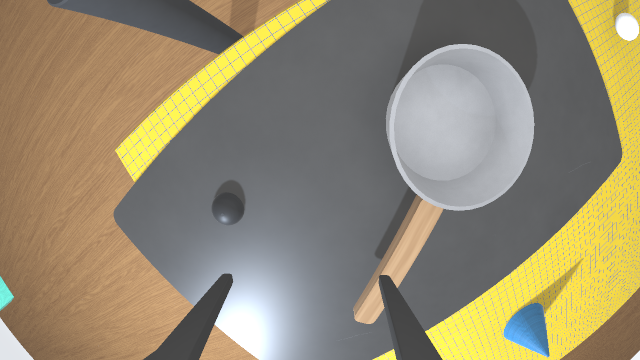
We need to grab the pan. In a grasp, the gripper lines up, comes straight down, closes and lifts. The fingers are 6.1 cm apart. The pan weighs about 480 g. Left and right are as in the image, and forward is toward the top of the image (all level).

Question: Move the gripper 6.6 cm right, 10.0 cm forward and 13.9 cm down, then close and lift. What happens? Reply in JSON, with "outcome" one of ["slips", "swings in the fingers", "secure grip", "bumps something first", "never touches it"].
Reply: {"outcome": "swings in the fingers"}

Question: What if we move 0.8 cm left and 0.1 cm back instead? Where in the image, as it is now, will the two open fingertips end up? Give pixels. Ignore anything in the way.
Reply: [215, 278] and [359, 281]

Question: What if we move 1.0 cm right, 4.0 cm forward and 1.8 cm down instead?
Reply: [257, 176] and [402, 174]

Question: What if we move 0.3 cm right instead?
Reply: [239, 278] and [385, 279]

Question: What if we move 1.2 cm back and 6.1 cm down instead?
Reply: [263, 237] and [361, 237]

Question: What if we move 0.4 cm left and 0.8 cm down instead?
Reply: [229, 267] and [366, 268]
